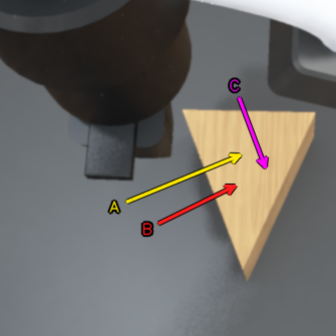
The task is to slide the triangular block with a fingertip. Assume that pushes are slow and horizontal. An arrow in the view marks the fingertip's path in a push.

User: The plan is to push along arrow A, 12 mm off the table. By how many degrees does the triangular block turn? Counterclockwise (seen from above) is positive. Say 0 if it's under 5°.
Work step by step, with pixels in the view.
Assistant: The push goes from [127, 201] to [239, 155].
In the view, it goes mostly right.
The center of mass is at [248, 173]. Projected to the push's height, it's at [249, 177].
The push's line passes above the center of mass.
Pushing right, above the center of mass, turns it clockwise.
Answer: -27
